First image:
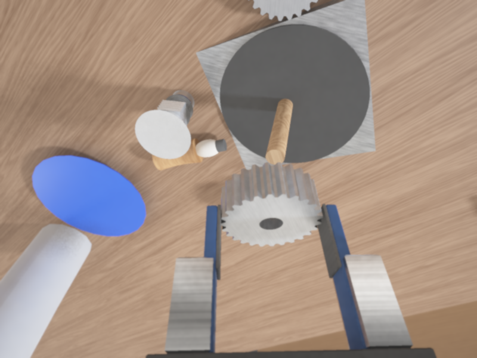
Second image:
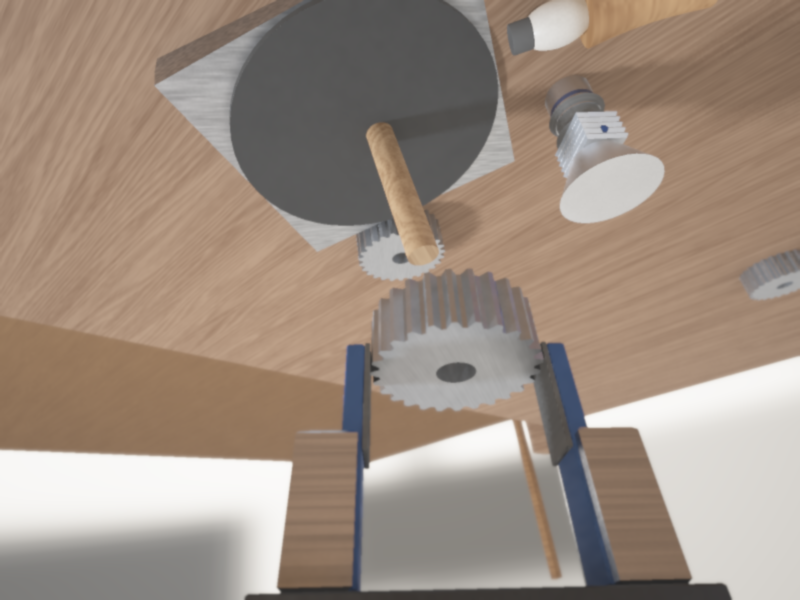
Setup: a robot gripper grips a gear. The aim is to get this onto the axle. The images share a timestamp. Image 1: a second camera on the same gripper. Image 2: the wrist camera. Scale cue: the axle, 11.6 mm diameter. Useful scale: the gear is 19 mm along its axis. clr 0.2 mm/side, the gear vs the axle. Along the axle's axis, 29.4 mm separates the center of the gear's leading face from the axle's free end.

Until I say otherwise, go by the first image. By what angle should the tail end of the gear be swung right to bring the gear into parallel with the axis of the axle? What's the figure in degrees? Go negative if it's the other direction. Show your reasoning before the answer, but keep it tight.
Leading end at [267, 193]
10 mm back along its center line: [269, 209]
If it were straight, that would be at [265, 207]
The difference has a component of 4.7 px right
At about 1.93 px/mm, that's 4.7 / 1.93 = 2.4 mm
Its tail end leans asin(2.4 / 10) = 14° that way, so its leading end points left
Answer: -14

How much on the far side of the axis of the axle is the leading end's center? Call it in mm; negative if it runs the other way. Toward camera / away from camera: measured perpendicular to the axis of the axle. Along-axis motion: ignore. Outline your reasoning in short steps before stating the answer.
The first image: leading end at [267, 193], axle at [275, 157]
The second image: leading end at [450, 322], axle at [423, 255]
Let g be the gap along the axis, d the offset away from the first image's camera, and s the offset to the right in the first image
s ≈ -0.1 mm
In the first image it looks 20.1 mm out along the axis: 0.62 g + 0.79 d = 20.1
In the second image it looks 23.0 mm out along the axis: 0.83 g - 0.53 d - 0.17 s = 23.0
Solving: g = 29.3 mm, d = 2.5 mm
Answer: 2.5

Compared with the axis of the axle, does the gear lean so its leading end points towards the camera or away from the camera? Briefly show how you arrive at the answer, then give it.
Leading end at [267, 193]
10 mm back along its center line: [269, 209]
If it were straight, that would be at [265, 207]
The difference has a component of 1.6 px away from the camera
At about 1.28 px/mm, that's 1.6 / 1.28 = 1.2 mm
Its tail end leans asin(1.2 / 10) = 7° that way, so its leading end points towards the camera
Answer: Towards
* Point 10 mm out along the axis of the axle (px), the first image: [273, 167]
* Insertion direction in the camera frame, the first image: [0.21, -0.66, 0.72]
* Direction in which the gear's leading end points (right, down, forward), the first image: [-0.02, -0.77, 0.63]
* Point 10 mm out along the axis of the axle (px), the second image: [431, 278]
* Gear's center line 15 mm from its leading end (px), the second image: [454, 362]
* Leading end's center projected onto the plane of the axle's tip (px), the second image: [424, 251]
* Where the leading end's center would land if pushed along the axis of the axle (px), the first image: [274, 160]
